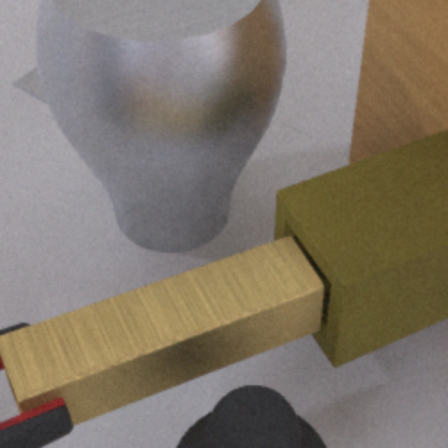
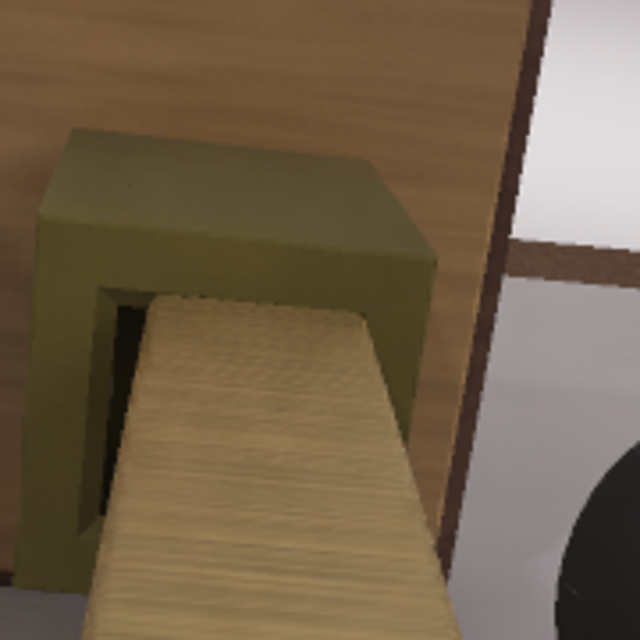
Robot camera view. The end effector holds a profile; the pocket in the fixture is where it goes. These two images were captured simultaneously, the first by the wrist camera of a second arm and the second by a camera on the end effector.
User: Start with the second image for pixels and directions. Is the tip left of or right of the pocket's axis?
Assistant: right
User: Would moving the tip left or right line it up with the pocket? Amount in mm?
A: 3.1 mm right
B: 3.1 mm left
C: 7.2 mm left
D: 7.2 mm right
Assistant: B
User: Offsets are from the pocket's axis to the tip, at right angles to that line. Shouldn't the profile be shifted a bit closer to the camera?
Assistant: No
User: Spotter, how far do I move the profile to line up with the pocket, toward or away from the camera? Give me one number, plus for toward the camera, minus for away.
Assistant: -2.2 mm
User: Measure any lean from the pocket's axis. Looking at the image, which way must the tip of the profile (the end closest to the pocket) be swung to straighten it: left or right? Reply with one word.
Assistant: left
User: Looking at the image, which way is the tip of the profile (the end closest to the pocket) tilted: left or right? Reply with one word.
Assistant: right
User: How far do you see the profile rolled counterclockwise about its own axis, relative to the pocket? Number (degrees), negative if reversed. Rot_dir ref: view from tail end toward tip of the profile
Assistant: 1
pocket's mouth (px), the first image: [305, 280]
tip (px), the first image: [304, 283]
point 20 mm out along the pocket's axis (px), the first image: [239, 307]
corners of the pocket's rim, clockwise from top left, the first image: [288, 229], [327, 283], [321, 331], [285, 278]
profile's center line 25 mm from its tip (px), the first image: [218, 314]
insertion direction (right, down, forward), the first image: [0.88, -0.32, 0.35]
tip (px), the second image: [248, 409]
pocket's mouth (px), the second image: [217, 430]
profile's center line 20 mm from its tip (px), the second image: [250, 478]
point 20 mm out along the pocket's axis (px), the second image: [223, 500]
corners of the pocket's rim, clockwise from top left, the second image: [116, 310], [341, 333], [311, 543], [98, 522]
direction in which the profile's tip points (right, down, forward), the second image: [0.01, -0.41, 0.91]
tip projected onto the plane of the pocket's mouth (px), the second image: [247, 404]
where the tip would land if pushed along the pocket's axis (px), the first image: [310, 280]
